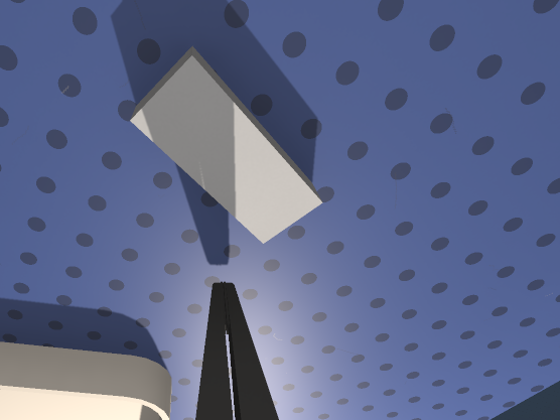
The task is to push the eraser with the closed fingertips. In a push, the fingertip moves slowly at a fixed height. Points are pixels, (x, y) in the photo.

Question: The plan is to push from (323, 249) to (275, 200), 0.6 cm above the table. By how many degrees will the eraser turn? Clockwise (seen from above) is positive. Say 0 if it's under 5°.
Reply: 0
